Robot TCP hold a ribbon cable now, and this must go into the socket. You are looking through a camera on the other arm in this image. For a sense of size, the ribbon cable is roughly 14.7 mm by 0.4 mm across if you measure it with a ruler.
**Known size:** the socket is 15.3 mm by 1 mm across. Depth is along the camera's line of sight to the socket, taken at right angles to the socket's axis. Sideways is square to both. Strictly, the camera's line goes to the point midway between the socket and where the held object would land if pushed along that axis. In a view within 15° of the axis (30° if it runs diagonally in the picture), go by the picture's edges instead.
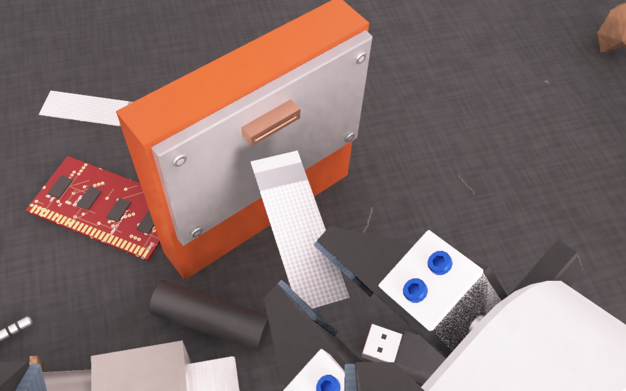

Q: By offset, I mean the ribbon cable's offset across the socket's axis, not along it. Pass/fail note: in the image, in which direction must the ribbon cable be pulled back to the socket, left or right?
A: Right
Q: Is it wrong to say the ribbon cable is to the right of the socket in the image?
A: Yes
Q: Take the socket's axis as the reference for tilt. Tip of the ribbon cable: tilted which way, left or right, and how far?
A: 22° to the right
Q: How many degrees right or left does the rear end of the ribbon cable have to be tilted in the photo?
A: 22° right.
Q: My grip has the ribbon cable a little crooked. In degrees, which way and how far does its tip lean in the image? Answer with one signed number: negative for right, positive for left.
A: -22°
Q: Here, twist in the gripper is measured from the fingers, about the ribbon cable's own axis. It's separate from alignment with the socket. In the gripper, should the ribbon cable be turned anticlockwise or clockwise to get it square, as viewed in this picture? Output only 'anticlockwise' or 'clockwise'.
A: anticlockwise
